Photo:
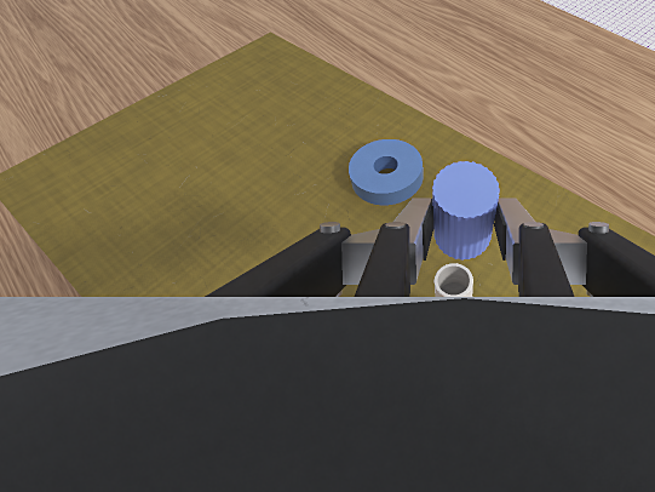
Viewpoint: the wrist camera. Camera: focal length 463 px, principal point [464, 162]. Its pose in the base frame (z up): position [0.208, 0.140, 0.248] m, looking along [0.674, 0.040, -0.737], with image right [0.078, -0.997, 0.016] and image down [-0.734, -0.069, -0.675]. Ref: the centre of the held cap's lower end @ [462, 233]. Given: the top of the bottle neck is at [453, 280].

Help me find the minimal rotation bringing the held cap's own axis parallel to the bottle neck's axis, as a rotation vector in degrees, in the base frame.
[-2, 7, 0]

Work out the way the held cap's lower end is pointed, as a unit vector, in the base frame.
[0.12, 0.03, -0.99]

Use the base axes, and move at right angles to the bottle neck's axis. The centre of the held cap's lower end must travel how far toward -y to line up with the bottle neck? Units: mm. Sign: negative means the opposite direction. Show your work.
Move to the right ≈ -3.2 mm, along [0.08, -1.00, 0.00]
Move further from the camera ≈ 0.6 mm, along [1.00, 0.08, 0.00]
y: -3.2 × -1.0 + 0.6 × 0.08 = 3.2 mm
Answer: -3.2

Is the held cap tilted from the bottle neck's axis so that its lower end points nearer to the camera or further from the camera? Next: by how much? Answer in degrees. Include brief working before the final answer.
Lower end at [462, 233]
20 mm back along its center line: [464, 204]
If it were straight, that would be at [463, 198]
The difference has a component of 6.1 px nearer to the camera
At about 2.48 px/mm, that's 6.1 / 2.48 = 2.5 mm
Its tail end leans asin(2.5 / 20) = 7° that way, so its lower end points further from the camera
Answer: 7° further

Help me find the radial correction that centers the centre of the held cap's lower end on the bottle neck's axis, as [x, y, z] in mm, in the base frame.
[0.3, 3.2, 0.0]

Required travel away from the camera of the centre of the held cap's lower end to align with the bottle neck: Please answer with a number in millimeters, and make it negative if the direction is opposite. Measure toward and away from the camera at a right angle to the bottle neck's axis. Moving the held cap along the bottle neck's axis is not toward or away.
0.6

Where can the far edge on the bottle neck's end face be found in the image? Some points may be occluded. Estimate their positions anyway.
[454, 263]

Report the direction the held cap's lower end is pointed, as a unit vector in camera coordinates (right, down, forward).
[-0.04, 0.58, 0.81]

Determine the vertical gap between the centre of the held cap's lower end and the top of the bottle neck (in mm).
35.3

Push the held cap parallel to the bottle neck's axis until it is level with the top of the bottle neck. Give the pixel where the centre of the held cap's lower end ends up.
[461, 281]
